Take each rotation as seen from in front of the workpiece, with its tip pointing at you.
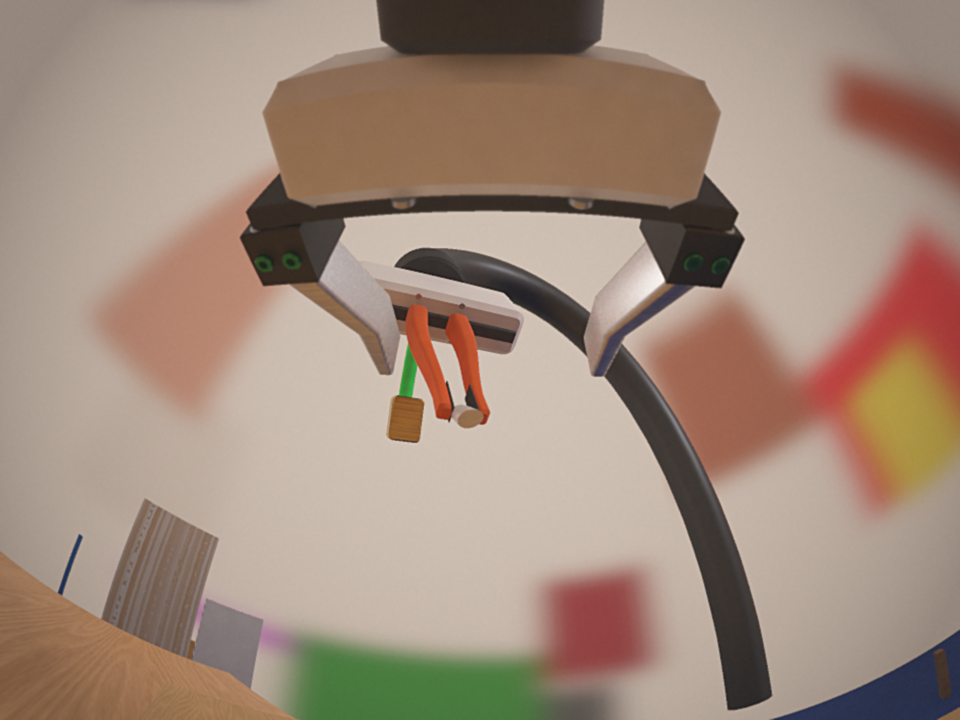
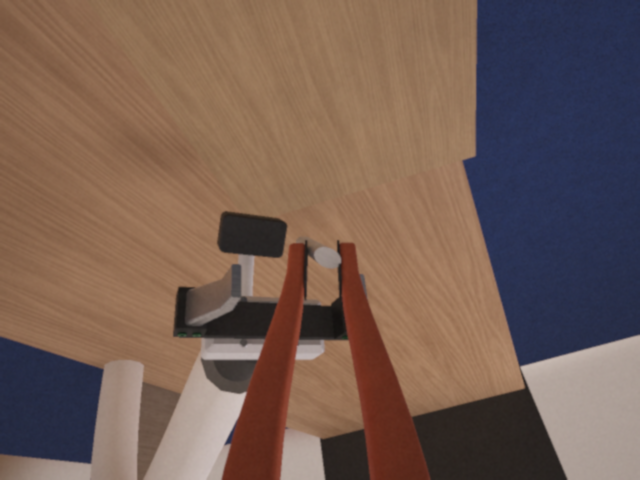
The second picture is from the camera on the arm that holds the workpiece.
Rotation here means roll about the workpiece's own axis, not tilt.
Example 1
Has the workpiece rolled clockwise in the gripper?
No

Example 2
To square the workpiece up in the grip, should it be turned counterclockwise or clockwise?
Clockwise
